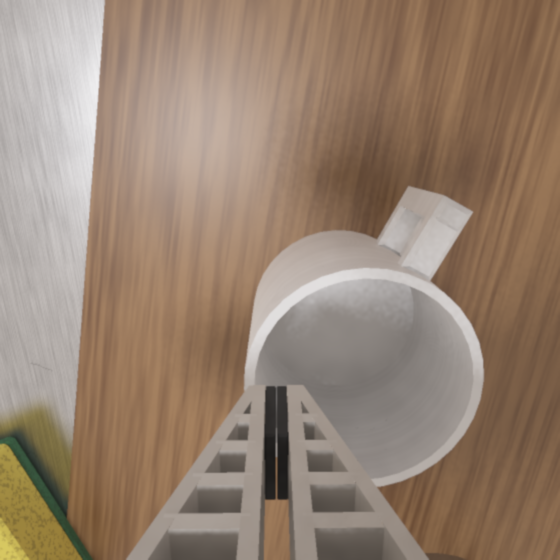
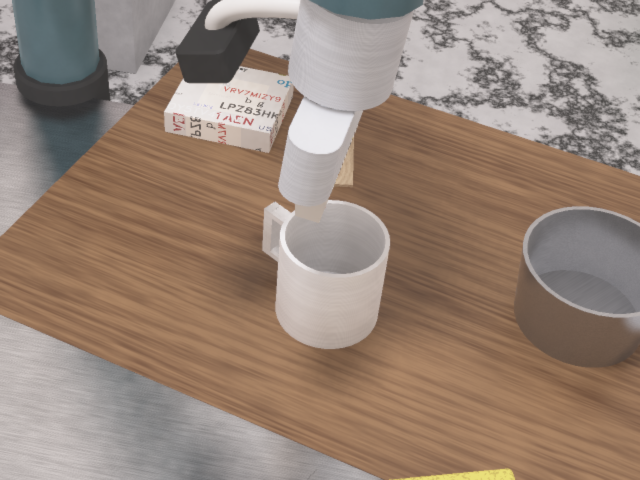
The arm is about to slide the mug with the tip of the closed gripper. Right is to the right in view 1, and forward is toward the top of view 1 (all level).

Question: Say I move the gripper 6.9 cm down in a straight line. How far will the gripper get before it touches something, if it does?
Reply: About 4.6 cm
